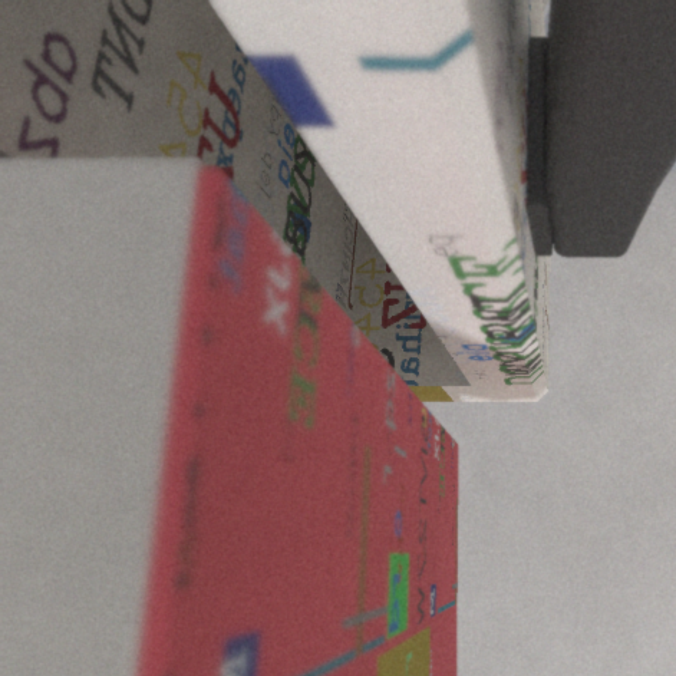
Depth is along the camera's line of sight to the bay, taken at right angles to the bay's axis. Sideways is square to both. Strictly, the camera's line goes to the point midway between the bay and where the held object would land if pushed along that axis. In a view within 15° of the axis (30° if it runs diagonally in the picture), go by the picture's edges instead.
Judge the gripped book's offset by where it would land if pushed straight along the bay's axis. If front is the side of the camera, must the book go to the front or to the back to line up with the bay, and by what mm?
To the front, 2.9 mm.
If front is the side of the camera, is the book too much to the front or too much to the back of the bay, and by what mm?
Too much to the back, 2.9 mm.
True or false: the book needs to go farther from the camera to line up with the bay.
False
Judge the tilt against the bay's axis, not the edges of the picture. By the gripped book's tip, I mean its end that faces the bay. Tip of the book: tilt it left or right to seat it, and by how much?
Right by 2°
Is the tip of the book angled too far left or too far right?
Too far left
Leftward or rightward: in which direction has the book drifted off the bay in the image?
Rightward
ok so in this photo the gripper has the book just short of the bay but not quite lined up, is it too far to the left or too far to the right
too far to the right
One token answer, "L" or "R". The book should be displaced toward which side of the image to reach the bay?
L
